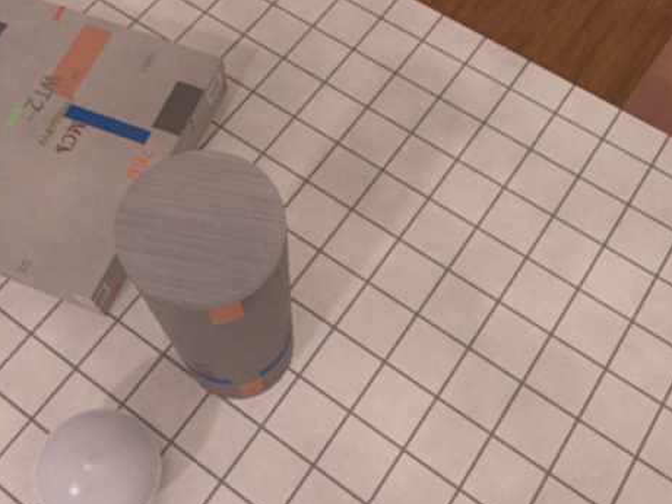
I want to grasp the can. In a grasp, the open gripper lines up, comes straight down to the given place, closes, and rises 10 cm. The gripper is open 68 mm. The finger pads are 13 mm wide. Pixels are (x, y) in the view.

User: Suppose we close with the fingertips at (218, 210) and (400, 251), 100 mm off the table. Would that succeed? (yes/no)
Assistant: no
